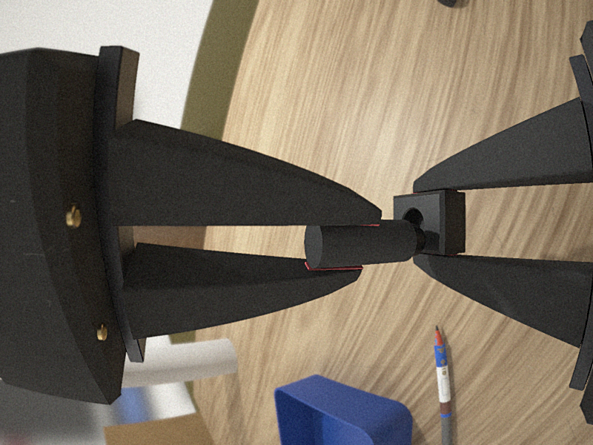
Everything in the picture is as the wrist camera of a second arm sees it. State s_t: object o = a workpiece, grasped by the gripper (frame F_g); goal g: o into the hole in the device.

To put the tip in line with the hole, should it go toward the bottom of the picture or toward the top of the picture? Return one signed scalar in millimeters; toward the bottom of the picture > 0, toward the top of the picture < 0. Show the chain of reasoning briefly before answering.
Tip at [417, 240], hole at [412, 224]
Gap along the axis ≈ 3.5 mm
Pushed straight in, it lands at [422, 239]
Its miss has a component of 15.7 px toward the bottom of the picture
Scale that way ≈ 2.38 px/mm
Offset = 15.7 / 2.38 = 6.6 mm
Final answer: -6.6
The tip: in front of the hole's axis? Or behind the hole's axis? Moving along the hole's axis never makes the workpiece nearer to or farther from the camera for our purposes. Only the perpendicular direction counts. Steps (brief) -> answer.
Tip at [417, 240], hole at [412, 224]
Gap along the axis ≈ 3.5 mm
Pushed straight in, it lands at [422, 239]
Its miss has a component of 10.3 px toward the viewer
Scale that way ≈ 1.63 px/mm
Offset = 10.3 / 1.63 = 6.3 mm
Final answer: in front
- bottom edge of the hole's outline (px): [412, 240]
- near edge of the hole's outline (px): [423, 223]
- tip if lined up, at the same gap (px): [406, 224]
